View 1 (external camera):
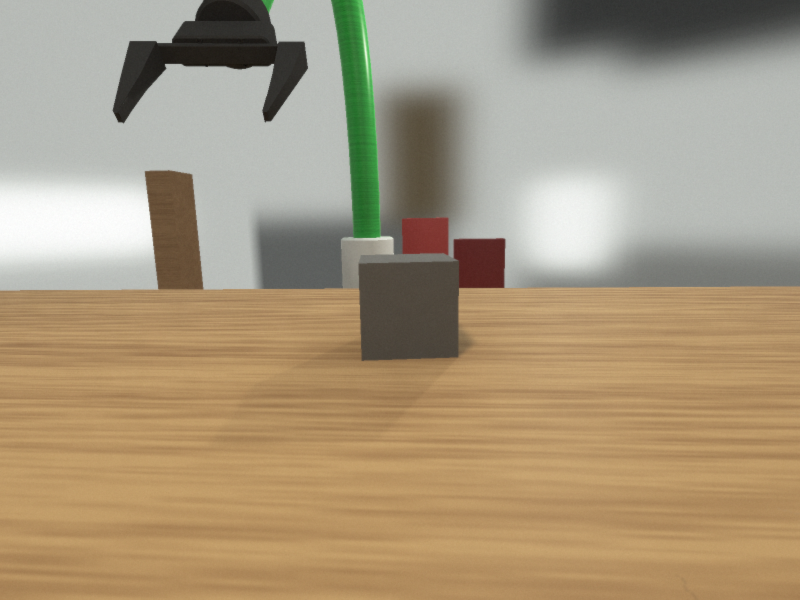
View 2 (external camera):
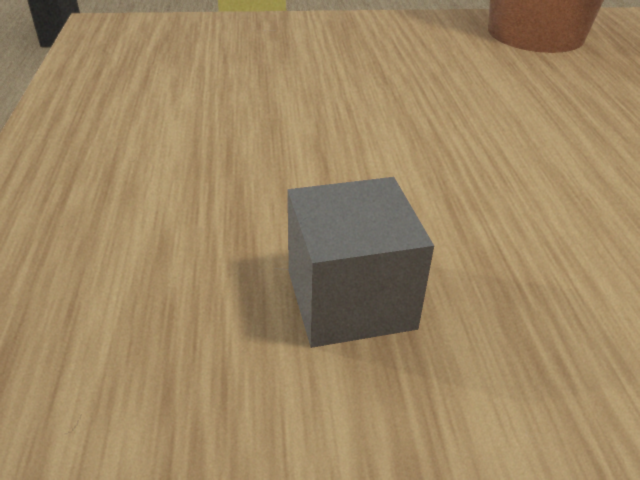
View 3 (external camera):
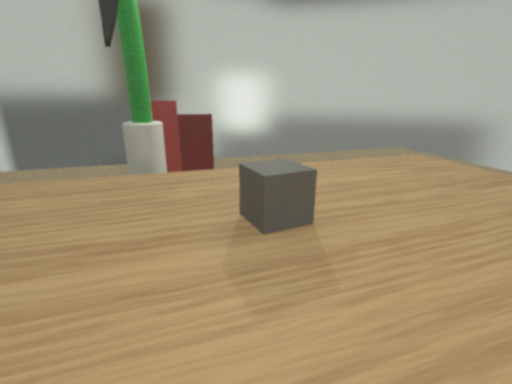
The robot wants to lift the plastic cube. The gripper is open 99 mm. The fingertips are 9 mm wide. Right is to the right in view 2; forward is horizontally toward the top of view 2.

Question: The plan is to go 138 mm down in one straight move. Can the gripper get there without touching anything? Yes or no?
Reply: No
